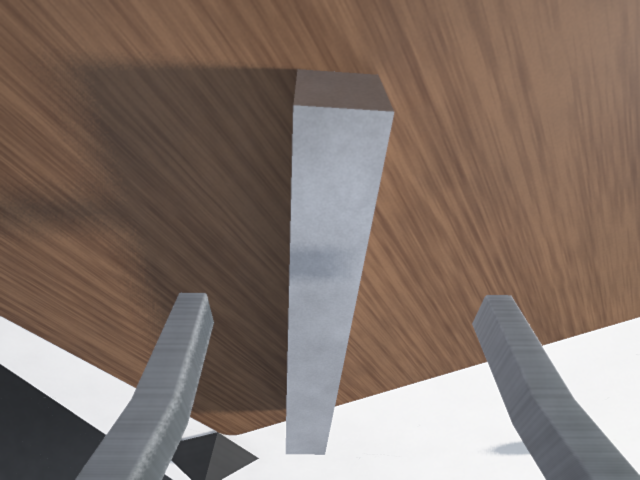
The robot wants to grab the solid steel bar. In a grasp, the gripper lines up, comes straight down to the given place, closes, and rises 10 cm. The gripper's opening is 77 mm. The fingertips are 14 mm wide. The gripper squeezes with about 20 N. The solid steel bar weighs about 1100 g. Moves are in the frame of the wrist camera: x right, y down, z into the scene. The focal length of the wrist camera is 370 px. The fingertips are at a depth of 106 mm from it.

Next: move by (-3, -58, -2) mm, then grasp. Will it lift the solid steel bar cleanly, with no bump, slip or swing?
No
